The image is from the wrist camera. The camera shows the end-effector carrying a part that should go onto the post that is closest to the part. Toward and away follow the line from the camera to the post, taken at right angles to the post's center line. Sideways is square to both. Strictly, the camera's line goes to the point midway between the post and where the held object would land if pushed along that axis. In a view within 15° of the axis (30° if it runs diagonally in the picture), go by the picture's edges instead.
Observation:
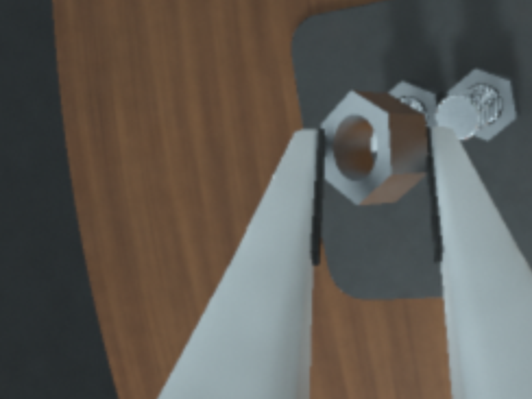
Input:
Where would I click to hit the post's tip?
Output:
(456, 118)
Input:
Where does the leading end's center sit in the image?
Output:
(392, 147)
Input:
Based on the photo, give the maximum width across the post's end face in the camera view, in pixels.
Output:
45 px
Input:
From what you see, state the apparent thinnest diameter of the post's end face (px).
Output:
43 px
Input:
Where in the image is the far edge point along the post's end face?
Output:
(437, 128)
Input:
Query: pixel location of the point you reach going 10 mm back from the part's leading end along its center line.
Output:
(355, 147)
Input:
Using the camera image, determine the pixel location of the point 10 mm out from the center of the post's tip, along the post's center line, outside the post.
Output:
(446, 123)
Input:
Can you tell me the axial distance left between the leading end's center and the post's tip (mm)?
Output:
37 mm
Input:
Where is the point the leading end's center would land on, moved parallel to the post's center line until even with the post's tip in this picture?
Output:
(442, 122)
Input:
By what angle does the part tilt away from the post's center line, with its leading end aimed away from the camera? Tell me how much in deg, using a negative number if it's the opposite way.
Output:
-21
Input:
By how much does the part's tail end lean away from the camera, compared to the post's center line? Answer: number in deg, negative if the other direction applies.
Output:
+21
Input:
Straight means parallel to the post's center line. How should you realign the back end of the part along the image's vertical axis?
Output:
Tilt it down
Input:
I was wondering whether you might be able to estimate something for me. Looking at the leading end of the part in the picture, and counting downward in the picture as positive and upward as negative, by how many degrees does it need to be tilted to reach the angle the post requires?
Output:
-18°
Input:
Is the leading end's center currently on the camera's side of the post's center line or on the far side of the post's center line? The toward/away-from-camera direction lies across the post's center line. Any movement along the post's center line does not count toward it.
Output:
Far side
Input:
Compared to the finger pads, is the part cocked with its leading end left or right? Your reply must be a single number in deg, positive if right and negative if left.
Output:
+47
